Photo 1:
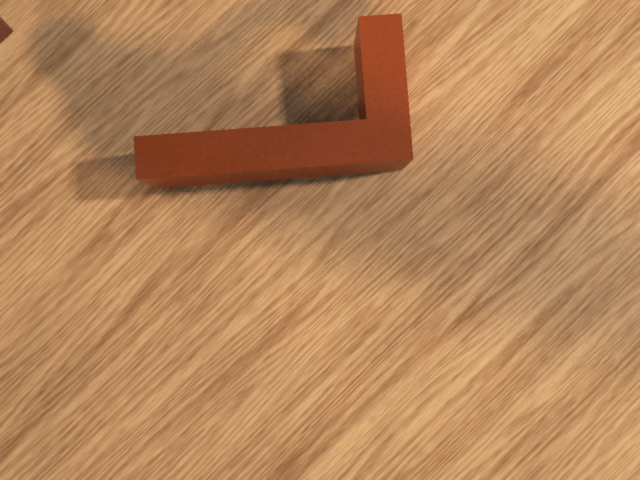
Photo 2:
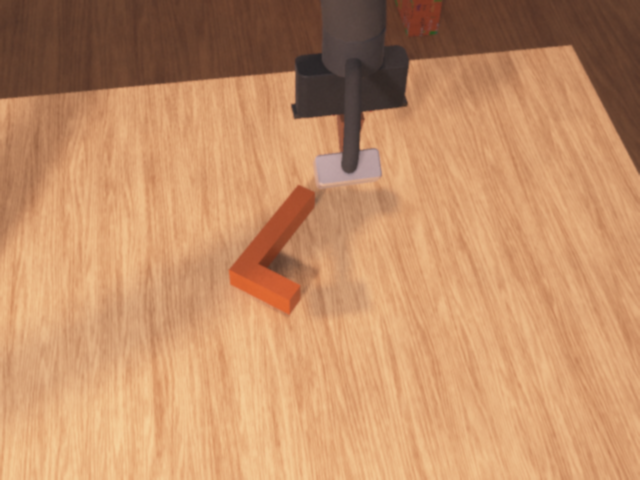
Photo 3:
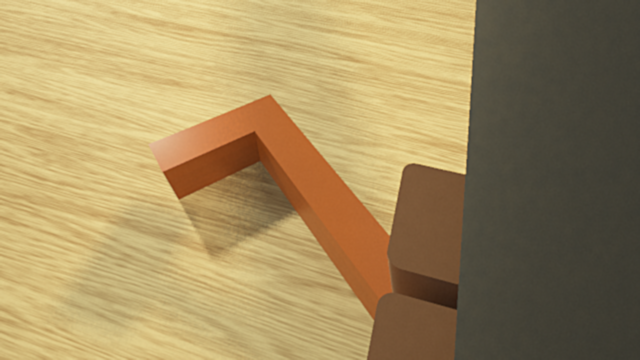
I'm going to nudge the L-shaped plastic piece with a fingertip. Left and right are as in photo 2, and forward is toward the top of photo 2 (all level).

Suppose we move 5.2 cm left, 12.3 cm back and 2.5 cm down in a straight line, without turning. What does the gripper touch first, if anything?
Nothing
